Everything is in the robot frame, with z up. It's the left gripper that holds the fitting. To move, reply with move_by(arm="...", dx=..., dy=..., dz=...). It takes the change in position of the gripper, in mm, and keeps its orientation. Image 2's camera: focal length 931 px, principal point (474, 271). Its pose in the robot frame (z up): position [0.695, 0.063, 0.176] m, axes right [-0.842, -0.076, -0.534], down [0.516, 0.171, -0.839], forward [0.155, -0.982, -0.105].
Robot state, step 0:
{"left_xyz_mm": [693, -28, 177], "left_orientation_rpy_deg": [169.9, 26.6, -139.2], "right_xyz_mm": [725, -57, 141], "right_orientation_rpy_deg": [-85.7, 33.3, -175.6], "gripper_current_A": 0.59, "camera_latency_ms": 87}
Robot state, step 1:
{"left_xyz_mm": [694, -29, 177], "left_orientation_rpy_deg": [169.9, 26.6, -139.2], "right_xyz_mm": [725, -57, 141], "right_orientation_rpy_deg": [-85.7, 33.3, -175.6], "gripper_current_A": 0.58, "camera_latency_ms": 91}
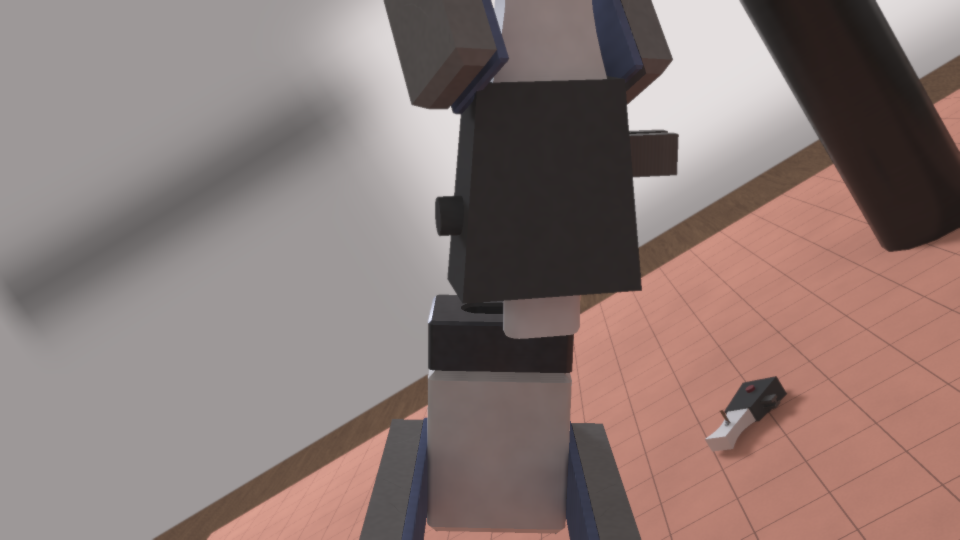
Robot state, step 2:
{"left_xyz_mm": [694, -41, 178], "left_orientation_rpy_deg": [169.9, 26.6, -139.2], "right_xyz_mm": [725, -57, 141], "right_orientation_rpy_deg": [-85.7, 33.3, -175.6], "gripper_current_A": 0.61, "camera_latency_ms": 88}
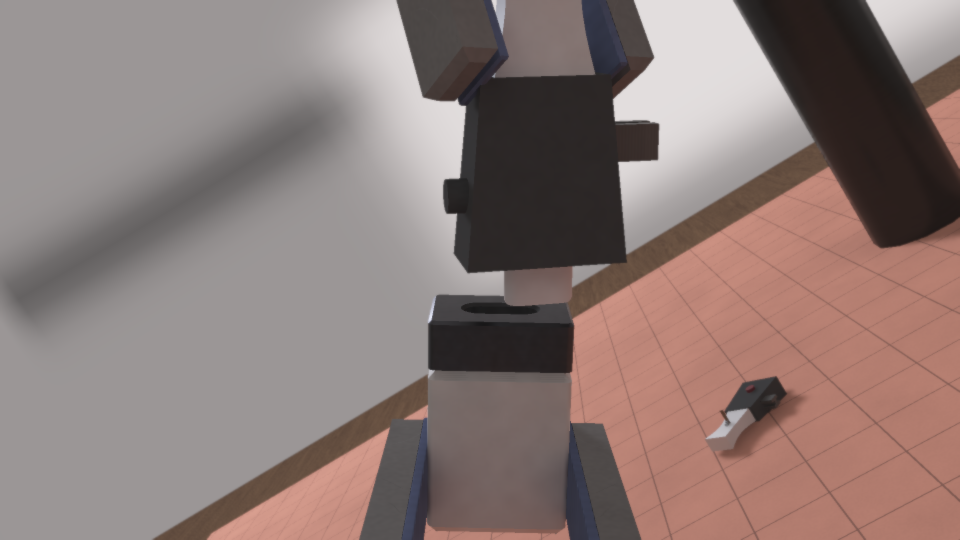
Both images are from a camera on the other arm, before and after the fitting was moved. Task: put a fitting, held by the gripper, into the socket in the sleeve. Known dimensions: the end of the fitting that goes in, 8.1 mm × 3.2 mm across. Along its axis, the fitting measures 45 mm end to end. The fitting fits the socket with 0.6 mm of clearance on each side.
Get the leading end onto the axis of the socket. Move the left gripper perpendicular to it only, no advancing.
move_by(arm="left", dx=4, dy=-7, dz=3)

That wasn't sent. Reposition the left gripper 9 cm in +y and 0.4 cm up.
move_by(arm="left", dx=0, dy=90, dz=4)

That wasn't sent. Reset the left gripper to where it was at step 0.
move_by(arm="left", dx=-1, dy=13, dz=-1)
